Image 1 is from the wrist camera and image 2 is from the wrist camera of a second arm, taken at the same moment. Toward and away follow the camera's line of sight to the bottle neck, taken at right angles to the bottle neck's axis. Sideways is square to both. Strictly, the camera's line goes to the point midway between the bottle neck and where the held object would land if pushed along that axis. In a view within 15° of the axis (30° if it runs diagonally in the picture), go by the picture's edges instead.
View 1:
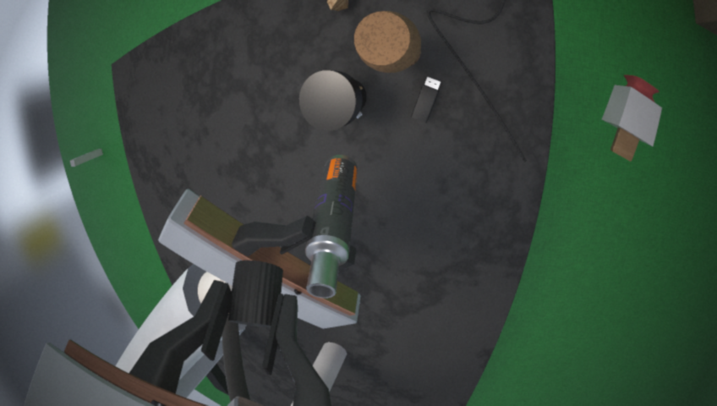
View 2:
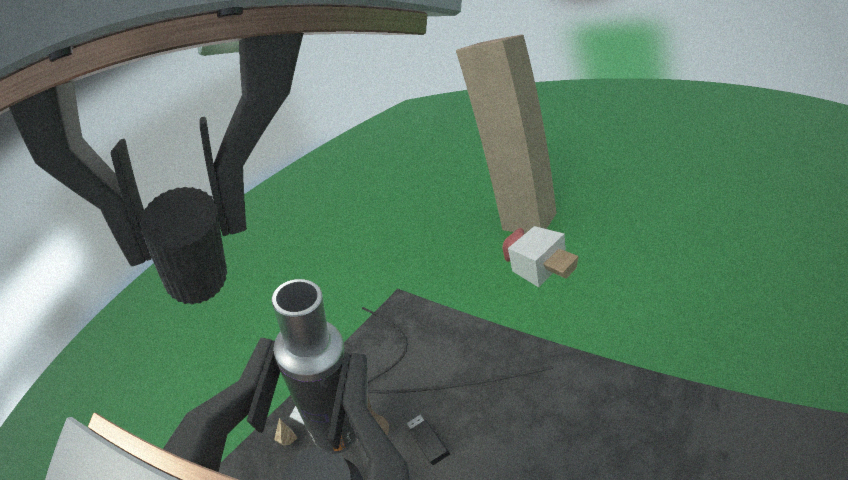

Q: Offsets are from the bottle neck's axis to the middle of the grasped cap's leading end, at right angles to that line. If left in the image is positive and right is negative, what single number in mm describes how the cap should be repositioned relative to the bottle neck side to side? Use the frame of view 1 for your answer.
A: -26.6 mm
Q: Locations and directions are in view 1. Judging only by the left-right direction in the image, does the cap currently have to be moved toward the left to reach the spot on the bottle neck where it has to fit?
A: No
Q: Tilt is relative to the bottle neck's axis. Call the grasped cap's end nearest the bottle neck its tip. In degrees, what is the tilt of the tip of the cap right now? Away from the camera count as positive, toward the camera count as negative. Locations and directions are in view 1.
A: -16°
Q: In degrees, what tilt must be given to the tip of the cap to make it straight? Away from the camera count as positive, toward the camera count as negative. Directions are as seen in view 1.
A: +16°
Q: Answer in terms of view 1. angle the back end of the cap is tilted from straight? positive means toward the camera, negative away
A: -16°
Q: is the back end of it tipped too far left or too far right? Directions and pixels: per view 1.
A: right
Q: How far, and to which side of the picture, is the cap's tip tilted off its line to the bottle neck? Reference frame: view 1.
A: 8° to the left
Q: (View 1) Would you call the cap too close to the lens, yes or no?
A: Yes
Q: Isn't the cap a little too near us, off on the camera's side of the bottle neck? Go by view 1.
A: Yes
